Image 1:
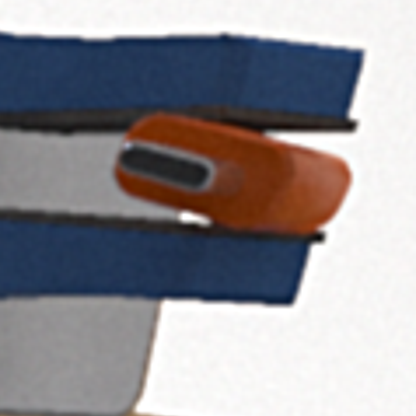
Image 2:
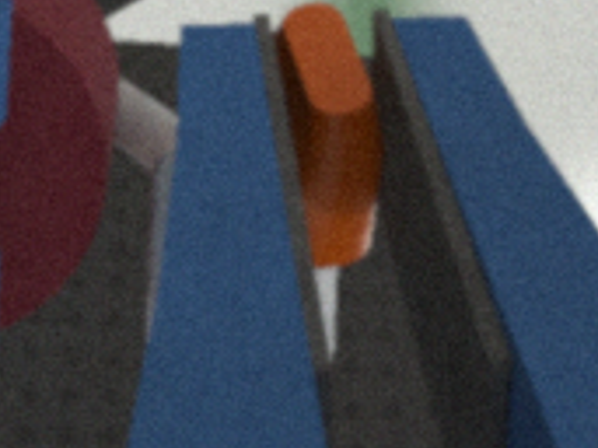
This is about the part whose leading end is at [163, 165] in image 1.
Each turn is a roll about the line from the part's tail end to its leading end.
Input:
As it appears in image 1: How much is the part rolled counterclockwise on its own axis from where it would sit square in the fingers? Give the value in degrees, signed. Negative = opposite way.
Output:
-12
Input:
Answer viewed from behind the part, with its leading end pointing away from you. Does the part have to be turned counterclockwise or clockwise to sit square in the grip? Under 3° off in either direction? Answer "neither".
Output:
Clockwise
